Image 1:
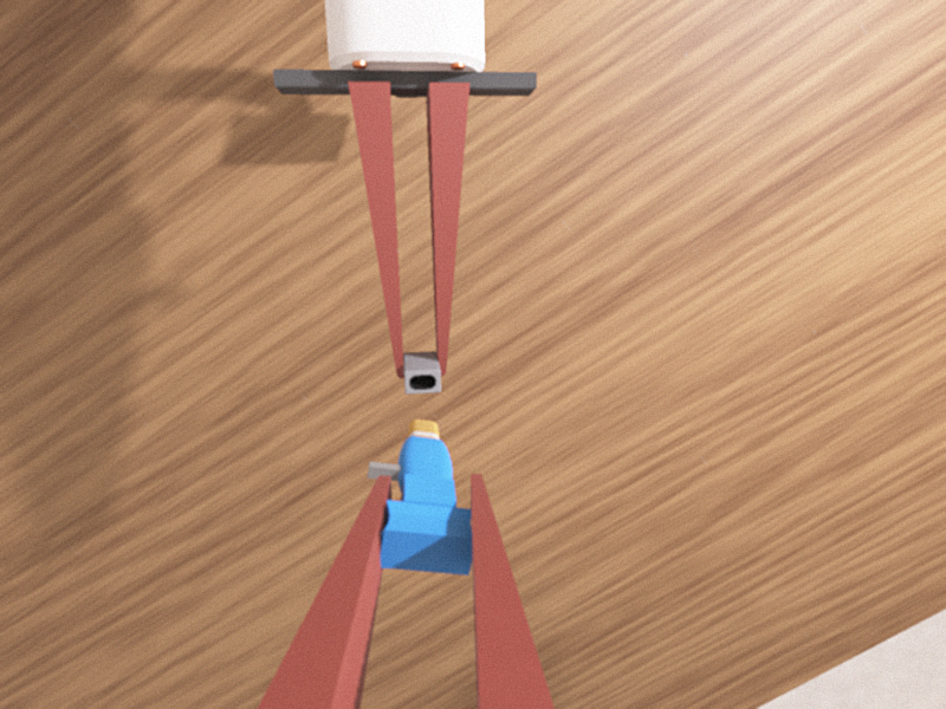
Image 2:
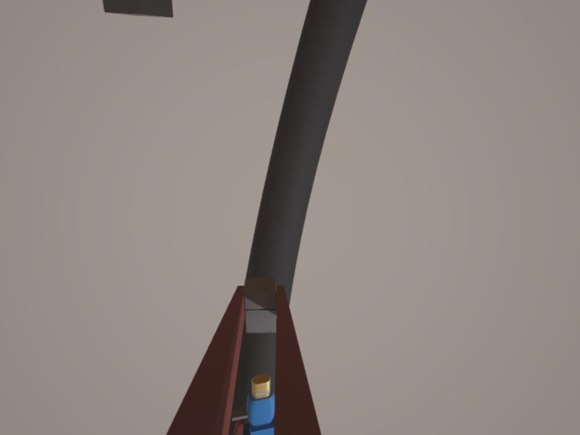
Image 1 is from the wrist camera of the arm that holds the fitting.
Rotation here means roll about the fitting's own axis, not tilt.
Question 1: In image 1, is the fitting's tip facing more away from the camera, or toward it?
Away

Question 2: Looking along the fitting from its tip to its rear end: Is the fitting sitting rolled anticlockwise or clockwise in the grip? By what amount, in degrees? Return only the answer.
12 degrees anticlockwise

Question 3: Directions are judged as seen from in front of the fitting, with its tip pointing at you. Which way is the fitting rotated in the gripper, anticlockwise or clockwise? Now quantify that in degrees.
12 degrees anticlockwise

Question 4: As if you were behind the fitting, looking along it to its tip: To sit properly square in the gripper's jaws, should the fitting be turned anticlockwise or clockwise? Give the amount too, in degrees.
12 degrees anticlockwise
